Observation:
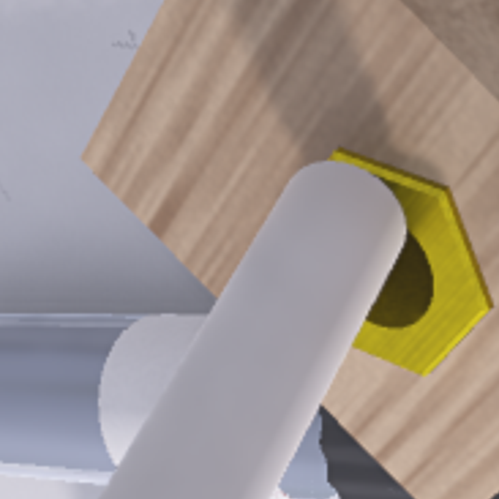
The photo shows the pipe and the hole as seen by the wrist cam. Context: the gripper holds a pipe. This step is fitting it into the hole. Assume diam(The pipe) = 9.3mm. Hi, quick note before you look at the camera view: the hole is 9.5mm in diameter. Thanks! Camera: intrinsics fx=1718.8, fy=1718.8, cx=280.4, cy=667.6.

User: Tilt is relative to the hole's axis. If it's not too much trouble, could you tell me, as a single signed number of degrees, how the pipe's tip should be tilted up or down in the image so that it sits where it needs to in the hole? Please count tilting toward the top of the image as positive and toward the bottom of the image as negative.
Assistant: -14.9°
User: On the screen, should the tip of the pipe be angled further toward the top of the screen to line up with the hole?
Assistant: No
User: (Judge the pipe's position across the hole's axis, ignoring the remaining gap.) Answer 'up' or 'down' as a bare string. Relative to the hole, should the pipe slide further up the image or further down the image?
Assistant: down
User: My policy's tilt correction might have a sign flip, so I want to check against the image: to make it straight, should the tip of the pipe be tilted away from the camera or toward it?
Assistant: The tip should be tilted toward the camera.
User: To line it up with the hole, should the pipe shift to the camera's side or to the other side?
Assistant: the other side
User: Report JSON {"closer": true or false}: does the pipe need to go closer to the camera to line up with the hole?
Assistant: {"closer": false}
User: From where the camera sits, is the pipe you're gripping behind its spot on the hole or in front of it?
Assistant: In front
